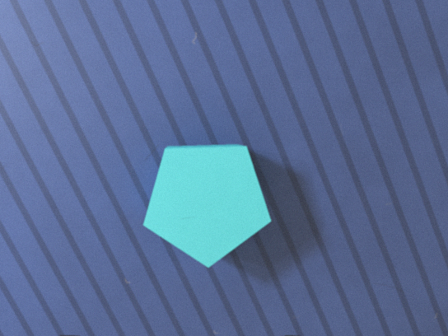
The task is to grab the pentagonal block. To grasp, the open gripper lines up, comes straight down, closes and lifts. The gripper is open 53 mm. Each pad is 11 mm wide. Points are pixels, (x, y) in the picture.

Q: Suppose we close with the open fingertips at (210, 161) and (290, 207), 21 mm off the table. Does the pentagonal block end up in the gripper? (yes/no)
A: no
